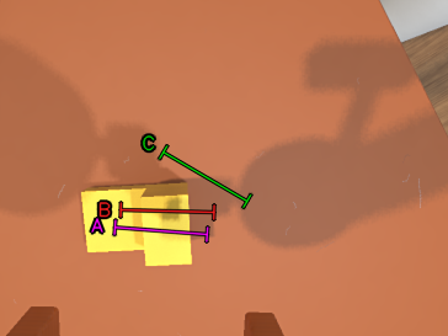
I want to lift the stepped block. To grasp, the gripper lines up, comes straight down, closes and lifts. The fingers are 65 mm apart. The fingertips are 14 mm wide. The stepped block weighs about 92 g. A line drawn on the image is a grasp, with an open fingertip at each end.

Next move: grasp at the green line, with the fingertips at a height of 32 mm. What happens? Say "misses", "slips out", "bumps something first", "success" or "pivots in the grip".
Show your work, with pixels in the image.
Open fingertips: (163, 152) and (247, 201)
Way in: clear.
Between the pads: nothing. They close 7 mm to the side of it.
Answer: misses
